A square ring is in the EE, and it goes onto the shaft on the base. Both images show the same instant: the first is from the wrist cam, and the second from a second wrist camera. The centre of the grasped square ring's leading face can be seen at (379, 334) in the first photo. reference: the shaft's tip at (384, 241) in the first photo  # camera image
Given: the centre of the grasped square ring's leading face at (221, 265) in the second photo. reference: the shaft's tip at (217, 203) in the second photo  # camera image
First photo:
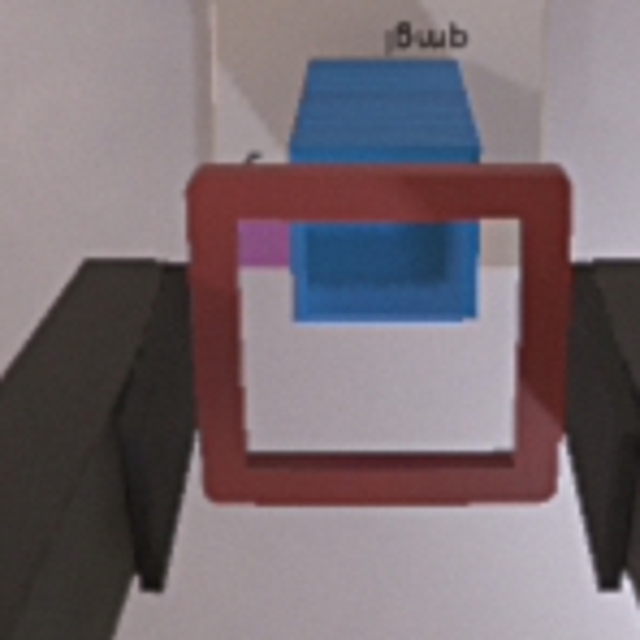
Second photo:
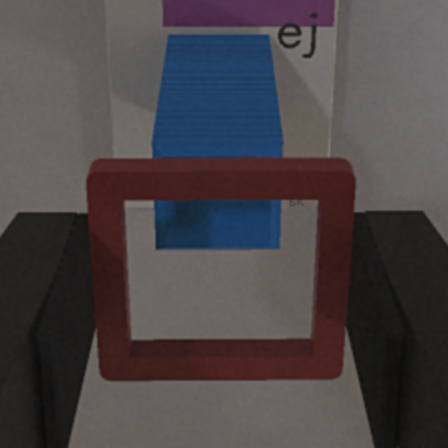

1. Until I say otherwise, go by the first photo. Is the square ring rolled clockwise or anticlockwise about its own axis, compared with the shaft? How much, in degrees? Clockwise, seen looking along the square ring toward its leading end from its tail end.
0°
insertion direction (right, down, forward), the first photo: [-0.02, -0.18, 0.98]
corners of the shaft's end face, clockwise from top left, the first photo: (303, 166), (465, 166), (462, 313), (306, 313)
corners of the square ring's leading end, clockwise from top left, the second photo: (88, 157), (353, 156), (339, 361), (103, 363)
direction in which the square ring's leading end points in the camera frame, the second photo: [-0.02, -0.39, 0.92]
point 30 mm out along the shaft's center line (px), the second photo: (216, 317)
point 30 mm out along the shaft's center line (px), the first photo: (386, 347)
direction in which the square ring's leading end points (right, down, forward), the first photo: [-0.02, -0.18, 0.98]
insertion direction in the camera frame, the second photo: [-0.02, -0.39, 0.92]

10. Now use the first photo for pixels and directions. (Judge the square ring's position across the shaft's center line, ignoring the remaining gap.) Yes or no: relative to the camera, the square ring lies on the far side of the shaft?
Yes
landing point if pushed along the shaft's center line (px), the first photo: (379, 261)

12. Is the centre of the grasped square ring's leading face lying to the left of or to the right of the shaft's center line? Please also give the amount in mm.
left, 0.7 mm
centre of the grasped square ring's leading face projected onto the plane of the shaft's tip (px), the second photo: (221, 190)
